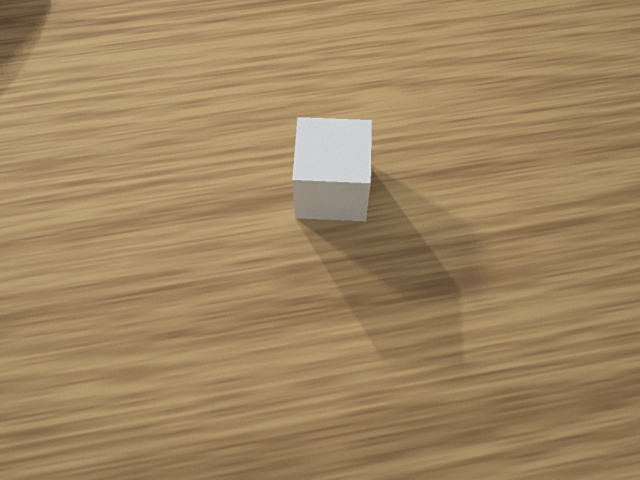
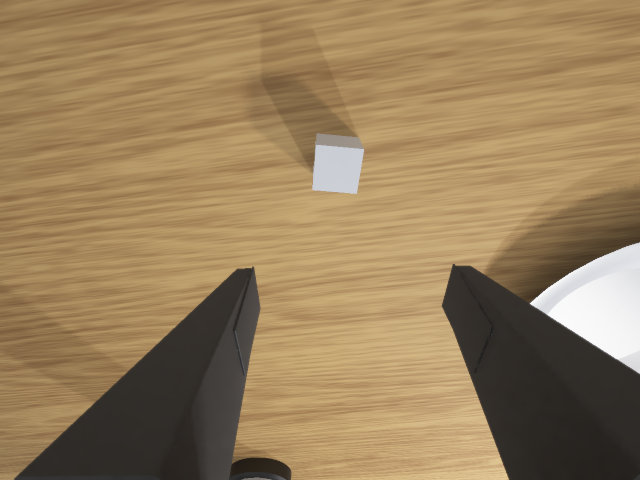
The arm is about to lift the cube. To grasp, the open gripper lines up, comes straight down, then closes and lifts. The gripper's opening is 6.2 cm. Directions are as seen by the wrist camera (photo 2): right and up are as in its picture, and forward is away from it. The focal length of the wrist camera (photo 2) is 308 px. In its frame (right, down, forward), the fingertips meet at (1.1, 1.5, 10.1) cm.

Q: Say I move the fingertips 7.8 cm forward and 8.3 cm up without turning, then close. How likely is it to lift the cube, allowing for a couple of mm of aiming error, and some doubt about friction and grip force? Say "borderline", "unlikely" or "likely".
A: borderline
